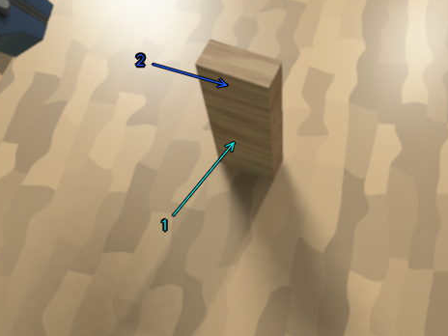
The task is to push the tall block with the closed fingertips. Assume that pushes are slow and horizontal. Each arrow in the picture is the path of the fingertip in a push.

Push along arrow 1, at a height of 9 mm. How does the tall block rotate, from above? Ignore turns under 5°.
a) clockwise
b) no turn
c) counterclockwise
a
